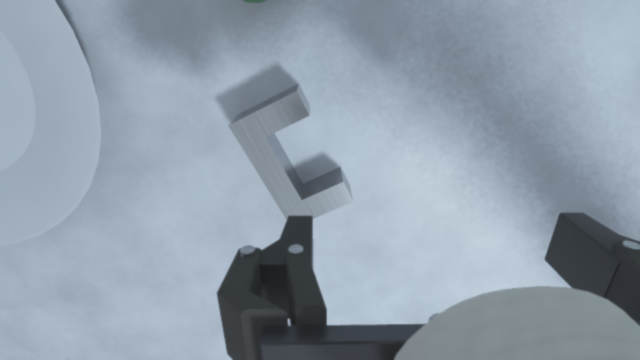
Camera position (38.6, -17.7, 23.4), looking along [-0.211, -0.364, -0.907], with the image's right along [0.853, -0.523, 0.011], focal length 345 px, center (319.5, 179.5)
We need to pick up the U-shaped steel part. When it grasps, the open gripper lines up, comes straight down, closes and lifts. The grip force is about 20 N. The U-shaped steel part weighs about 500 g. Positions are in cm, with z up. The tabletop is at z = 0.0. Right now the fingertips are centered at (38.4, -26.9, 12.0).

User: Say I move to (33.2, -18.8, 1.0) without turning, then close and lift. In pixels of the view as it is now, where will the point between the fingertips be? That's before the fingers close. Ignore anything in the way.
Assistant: (253, 84)

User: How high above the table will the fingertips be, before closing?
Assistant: 1.0 cm

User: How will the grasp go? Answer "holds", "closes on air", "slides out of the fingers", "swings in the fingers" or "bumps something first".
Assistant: slides out of the fingers
